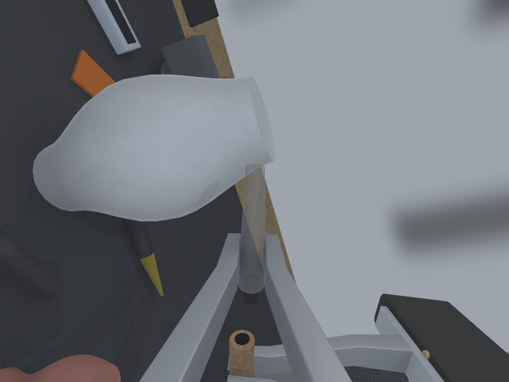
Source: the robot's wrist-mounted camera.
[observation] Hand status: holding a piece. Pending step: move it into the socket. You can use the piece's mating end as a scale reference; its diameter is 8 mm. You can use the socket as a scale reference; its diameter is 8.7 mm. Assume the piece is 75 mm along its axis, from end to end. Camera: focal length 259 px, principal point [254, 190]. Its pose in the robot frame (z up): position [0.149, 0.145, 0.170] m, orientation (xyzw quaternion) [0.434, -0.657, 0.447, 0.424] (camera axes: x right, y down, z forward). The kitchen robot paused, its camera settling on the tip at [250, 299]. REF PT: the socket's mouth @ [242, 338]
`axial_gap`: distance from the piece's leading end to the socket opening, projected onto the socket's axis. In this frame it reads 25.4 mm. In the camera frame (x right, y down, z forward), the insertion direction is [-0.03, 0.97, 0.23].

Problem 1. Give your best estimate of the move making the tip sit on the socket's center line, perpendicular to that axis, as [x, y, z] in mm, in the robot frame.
[1.2, 0.9, -4.0]
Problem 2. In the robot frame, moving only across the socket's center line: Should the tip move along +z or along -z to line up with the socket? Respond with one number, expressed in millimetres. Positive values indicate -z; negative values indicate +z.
+4.0
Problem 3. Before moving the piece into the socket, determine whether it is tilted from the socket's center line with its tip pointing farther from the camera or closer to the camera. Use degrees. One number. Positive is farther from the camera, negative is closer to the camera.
+10.1
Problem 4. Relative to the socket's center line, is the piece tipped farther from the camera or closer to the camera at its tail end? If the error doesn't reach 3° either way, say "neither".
closer
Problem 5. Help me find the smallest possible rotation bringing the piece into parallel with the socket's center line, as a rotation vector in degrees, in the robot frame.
[3, 2, -9]
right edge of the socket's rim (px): [249, 338]
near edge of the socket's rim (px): [241, 345]
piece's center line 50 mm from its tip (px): [253, 218]
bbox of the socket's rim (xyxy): [234, 332, 249, 345]
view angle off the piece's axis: 43.7°
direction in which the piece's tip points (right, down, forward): [-0.03, 0.92, 0.40]
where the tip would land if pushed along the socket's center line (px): [249, 338]
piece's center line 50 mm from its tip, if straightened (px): [253, 210]
